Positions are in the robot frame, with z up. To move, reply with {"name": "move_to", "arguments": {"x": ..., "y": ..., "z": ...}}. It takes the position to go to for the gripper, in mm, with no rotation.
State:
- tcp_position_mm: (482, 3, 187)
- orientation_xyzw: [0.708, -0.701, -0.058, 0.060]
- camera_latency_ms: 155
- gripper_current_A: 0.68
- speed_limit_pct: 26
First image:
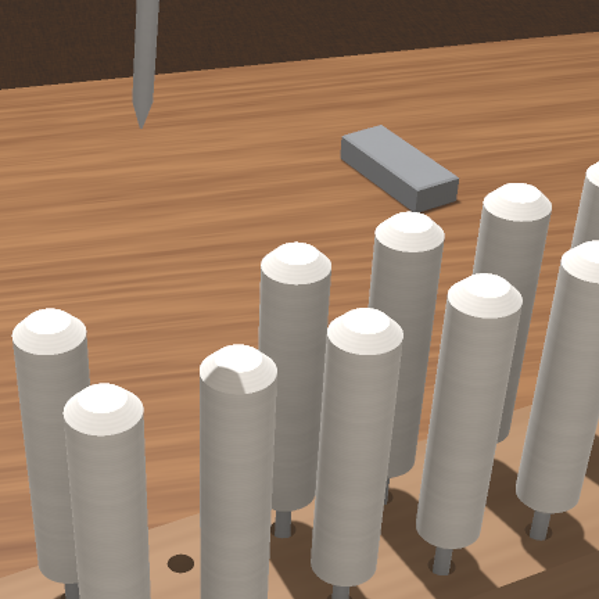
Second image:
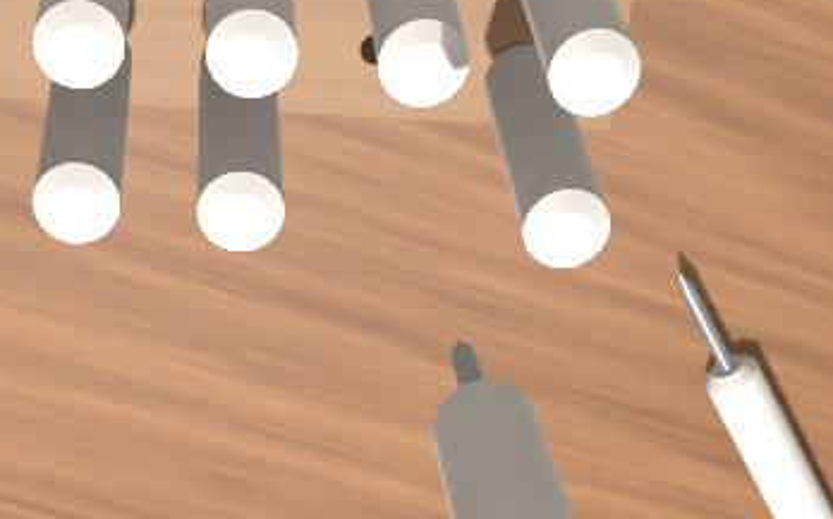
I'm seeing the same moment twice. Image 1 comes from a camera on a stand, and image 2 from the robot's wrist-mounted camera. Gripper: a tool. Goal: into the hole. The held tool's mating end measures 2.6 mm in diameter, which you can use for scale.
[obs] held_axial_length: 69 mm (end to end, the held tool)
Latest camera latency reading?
155 ms
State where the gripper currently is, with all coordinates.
(482, 3, 187)
